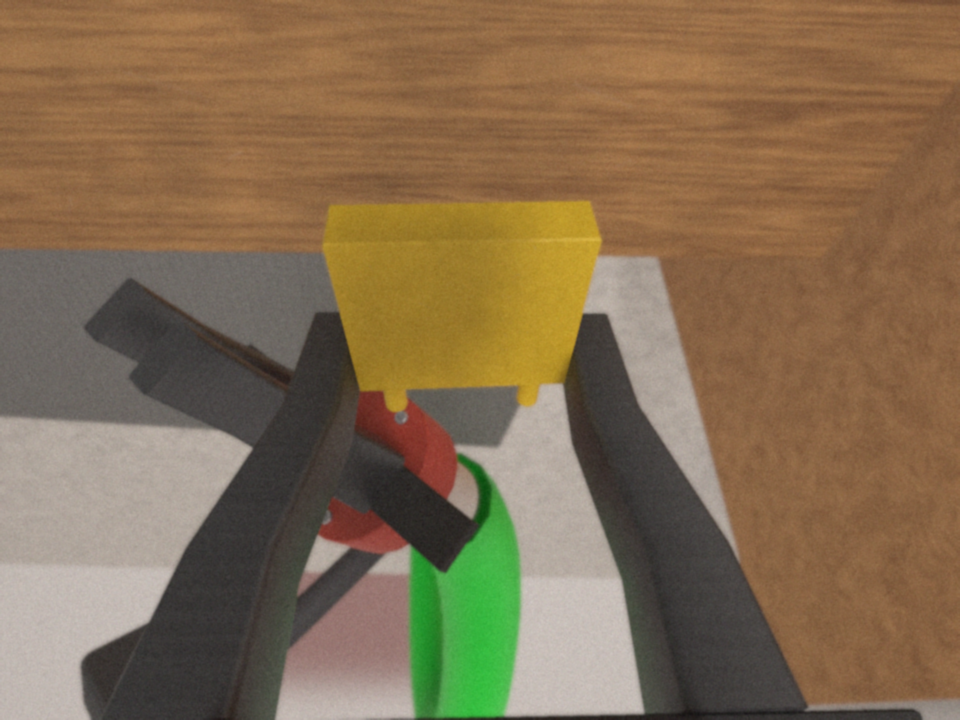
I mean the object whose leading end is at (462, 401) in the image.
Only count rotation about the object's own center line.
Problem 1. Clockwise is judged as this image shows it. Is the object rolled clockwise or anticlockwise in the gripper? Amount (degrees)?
Anticlockwise, 3°
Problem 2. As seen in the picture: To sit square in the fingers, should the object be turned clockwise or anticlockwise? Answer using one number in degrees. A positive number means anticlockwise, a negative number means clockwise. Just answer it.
-3
